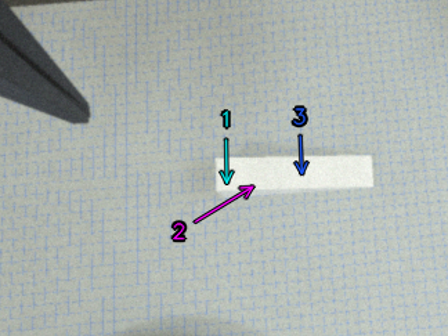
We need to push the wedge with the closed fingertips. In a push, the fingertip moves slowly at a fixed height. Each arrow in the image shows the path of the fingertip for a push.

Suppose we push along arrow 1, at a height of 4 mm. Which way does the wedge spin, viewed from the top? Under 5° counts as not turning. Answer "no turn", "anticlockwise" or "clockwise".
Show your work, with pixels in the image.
The push goes from [226, 139] to [226, 182].
In the image, it goes mostly down.
The center of mass is at [278, 175].
The push's line passes left of the center of mass.
Pushing down, left of the center of mass, turns it counterclockwise.
Answer: anticlockwise
